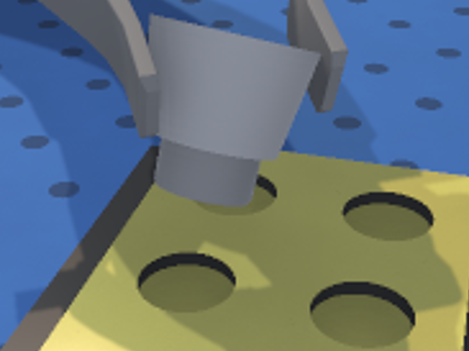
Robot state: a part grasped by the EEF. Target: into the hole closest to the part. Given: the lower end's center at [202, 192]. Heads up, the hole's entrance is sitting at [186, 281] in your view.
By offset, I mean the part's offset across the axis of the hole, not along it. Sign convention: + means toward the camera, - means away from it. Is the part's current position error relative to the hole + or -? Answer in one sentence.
The error is -.
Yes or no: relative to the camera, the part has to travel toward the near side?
Yes
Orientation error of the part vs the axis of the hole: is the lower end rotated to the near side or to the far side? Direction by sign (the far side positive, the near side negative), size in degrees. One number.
-20
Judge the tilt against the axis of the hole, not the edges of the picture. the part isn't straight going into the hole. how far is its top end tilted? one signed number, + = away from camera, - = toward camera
+20°
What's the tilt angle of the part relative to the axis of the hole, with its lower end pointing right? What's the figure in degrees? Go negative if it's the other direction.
-13
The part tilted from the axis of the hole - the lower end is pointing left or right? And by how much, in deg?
left, 13°
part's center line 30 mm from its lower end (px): [230, 60]
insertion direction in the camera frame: [0.02, 0.72, 0.70]
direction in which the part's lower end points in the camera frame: [-0.21, 0.89, 0.40]
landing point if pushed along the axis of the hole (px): [203, 276]
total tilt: 24°
